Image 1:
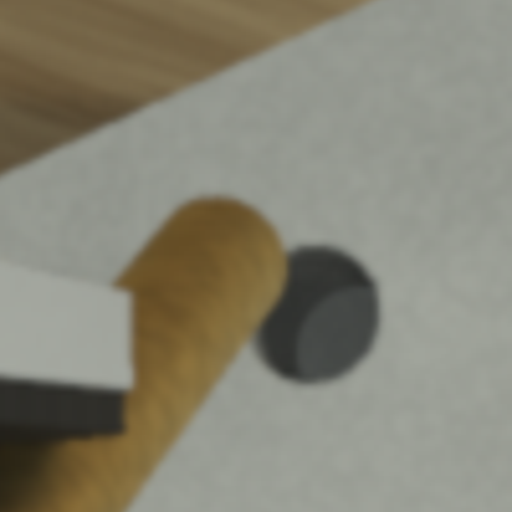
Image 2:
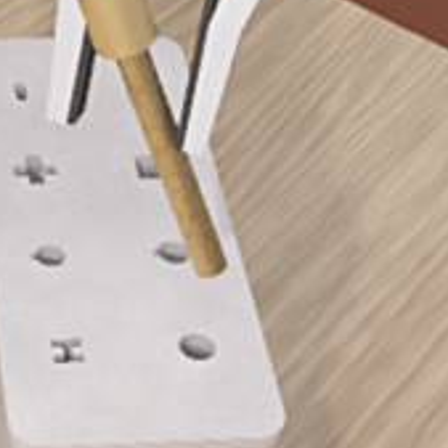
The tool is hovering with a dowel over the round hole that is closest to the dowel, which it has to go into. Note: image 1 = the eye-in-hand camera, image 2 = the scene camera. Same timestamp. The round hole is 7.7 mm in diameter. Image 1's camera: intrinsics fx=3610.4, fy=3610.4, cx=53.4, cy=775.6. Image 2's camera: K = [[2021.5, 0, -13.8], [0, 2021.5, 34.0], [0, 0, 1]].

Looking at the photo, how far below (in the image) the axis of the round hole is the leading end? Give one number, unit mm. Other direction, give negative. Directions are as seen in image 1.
0.1
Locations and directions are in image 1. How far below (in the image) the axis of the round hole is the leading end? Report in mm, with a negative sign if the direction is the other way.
0.1
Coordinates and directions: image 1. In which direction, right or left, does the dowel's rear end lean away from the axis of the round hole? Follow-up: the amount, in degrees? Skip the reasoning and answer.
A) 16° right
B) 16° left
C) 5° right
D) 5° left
D
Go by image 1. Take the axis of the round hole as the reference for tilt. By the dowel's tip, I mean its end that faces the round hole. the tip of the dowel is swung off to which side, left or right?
right
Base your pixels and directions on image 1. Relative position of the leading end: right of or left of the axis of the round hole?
Left
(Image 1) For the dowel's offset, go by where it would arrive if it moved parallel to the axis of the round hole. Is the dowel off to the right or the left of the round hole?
It's off to the left.
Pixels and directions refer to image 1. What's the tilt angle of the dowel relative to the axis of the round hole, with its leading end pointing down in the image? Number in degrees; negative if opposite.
-26
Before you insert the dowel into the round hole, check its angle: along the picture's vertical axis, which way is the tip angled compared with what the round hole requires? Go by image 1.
Up
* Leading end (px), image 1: (220, 261)
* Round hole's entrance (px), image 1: (310, 313)
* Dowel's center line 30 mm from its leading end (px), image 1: (43, 491)
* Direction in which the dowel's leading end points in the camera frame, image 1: [0.29, -0.45, 0.85]
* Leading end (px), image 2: (212, 268)
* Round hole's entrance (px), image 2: (197, 345)
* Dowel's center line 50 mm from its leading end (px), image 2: (135, 62)
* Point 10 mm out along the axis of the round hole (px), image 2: (203, 313)
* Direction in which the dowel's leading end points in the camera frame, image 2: [0.34, 0.84, 0.41]
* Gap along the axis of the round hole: 22.4 mm
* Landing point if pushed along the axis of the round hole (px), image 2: (197, 343)
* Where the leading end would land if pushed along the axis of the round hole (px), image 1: (296, 316)
